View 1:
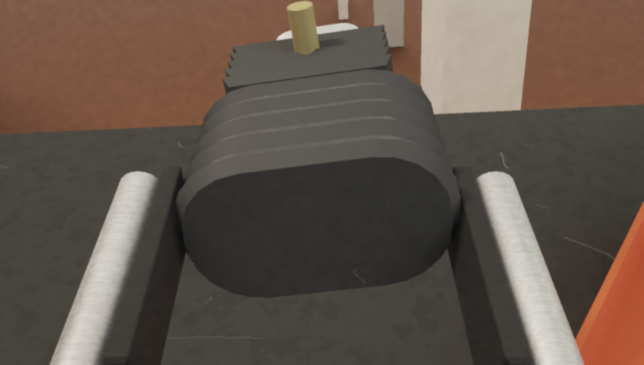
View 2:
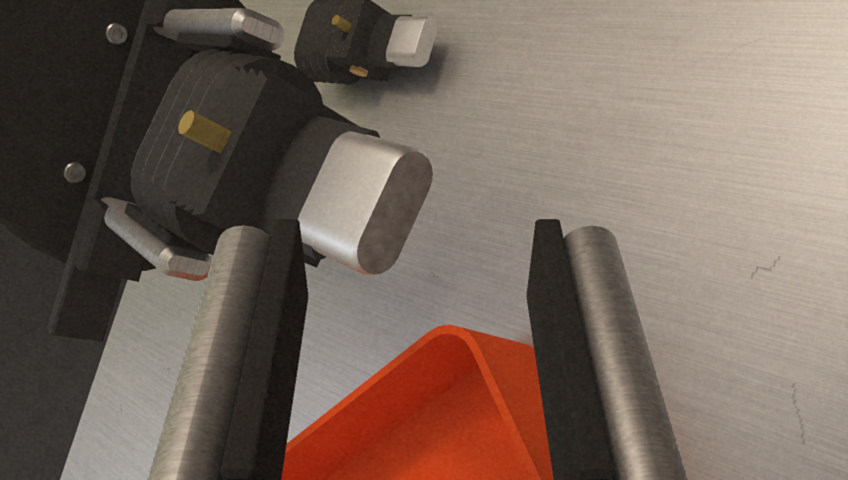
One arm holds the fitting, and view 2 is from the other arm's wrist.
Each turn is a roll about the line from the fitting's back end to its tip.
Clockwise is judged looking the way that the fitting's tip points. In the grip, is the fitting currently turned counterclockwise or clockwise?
counterclockwise
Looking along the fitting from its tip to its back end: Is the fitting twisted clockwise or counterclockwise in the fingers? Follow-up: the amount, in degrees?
8.7 deg clockwise
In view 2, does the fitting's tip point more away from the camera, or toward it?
toward
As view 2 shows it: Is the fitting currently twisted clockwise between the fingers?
yes
